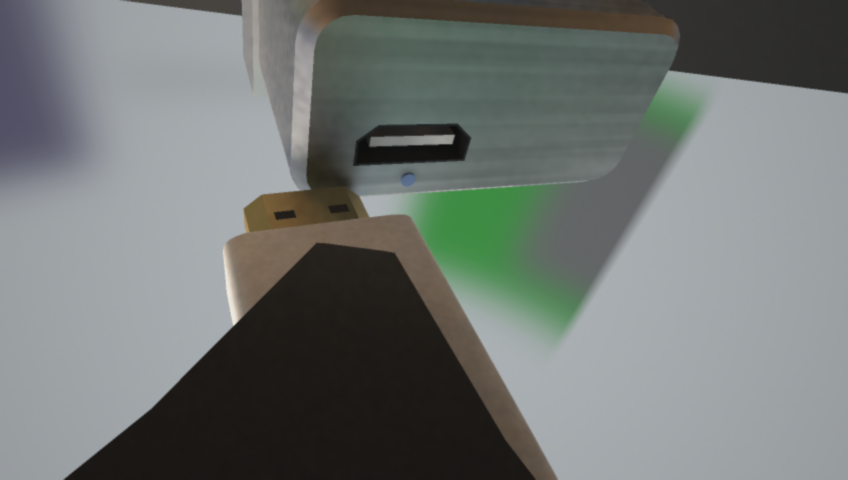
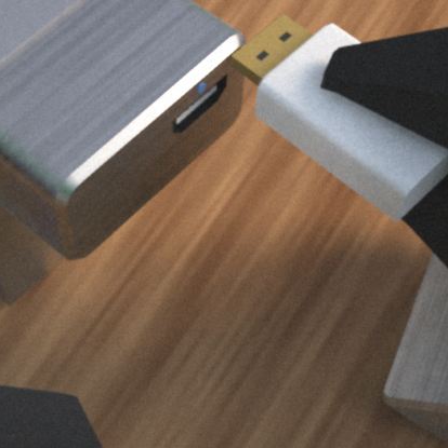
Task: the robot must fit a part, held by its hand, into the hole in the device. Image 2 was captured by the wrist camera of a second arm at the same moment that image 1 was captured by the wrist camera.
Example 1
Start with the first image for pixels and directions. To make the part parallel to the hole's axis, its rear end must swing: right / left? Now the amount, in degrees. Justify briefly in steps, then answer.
Tip at (303, 203)
10 mm back along its center line: (324, 260)
If it were straight, that would be at (320, 262)
The difference has a component of 4.0 px right
At about 9.21 px/mm, that's 4.0 / 9.21 = 0.4 mm
Its rear end leans asin(0.4 / 10) = 2° that way, so its tip points left
So: left, 2 deg
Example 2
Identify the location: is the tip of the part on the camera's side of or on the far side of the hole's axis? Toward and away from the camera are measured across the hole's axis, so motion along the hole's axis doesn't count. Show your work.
The first image: tip at (303, 203), hole at (415, 144)
The second image: tip at (255, 42), hole at (200, 106)
Let g be the gap along the axis, d the offset away from the first image's camera, and s the offset to the right in the first image
s ≈ -15.5 mm
In the first image it looks -0.6 mm out along the axis: 0.65 g + 0.75 d + 0.13 s = -0.6
In the second image it looks 1.9 mm out along the axis: 0.91 g - 0.41 d - 0.06 s = 1.9
Solving: g = 1.4 mm, d = 0.7 mm
So: far side
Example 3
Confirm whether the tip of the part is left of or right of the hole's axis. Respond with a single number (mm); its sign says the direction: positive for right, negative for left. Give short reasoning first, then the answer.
Tip at (303, 203), hole at (415, 144)
Gap along the axis ≈ 1.4 mm
Pushed straight in, it lands at (301, 196)
Its miss has a component of 125.4 px left
Scale that way ≈ 8.1 px/mm
Offset = 125.4 / 8.1 = 15.5 mm
So: -15.5
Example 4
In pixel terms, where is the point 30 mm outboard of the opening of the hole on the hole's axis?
(525, 338)
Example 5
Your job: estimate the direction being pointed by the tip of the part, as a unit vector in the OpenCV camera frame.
[-0.38, -0.67, 0.64]
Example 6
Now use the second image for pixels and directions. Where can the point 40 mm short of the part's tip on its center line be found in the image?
(427, 166)
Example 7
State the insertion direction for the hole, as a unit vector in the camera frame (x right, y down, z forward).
[-0.72, -0.60, 0.33]
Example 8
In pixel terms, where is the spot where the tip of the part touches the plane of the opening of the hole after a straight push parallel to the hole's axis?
(249, 38)
